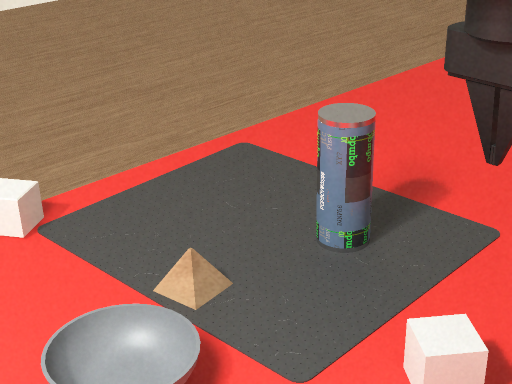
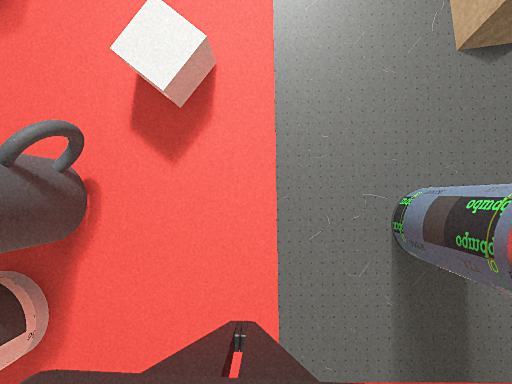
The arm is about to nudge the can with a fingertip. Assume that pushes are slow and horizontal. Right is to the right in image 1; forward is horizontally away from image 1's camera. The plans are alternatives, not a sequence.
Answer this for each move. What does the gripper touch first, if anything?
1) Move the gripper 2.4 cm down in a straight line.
Nothing
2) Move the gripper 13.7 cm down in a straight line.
The table
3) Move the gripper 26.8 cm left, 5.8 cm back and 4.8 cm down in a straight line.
Nothing
